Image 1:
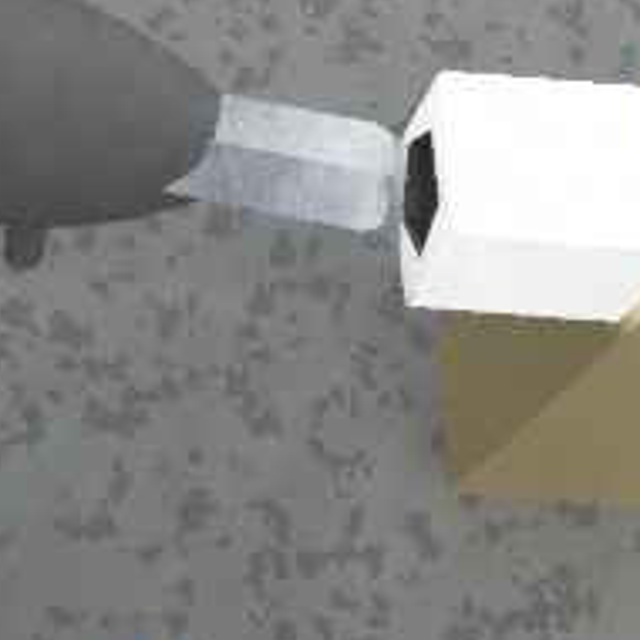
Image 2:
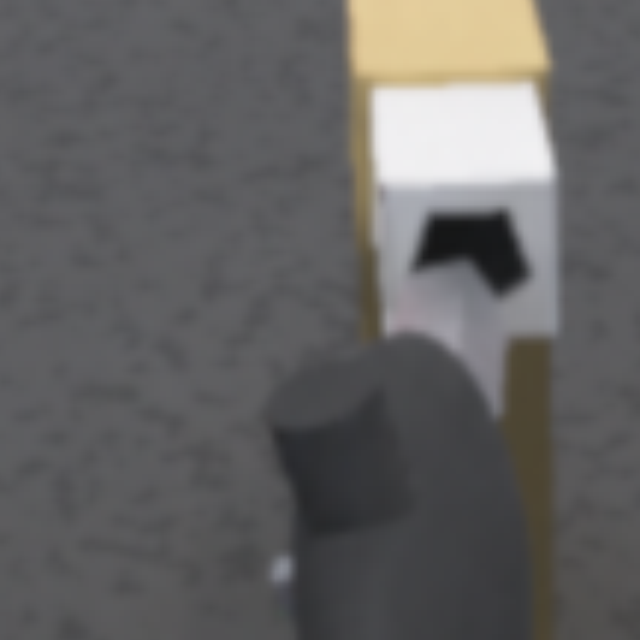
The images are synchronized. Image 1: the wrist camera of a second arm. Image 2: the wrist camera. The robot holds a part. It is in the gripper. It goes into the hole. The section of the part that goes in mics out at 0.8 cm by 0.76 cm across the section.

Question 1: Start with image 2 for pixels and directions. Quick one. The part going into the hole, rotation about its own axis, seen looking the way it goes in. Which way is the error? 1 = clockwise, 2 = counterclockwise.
2
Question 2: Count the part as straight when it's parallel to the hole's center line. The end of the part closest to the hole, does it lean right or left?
It leans right.
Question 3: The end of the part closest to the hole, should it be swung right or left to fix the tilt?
It should be swung left.
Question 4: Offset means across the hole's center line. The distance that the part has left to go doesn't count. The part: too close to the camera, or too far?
Too far
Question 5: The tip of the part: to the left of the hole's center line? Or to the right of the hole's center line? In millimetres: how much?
left, 2 mm
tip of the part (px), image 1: (386, 182)
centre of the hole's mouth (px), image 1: (419, 190)
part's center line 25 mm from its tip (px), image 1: (55, 117)
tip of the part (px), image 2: (450, 300)
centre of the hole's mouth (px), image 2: (469, 260)
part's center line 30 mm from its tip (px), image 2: (415, 556)
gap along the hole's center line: 2 mm
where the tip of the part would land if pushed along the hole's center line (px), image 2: (448, 288)
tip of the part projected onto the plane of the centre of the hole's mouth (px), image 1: (410, 184)
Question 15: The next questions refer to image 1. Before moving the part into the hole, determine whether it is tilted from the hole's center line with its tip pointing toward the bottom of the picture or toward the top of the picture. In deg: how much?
down, 7°
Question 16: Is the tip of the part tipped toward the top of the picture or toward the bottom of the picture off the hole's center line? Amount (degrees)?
down, 7°
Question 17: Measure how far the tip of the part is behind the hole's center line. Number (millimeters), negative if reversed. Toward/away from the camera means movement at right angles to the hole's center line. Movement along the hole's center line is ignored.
3
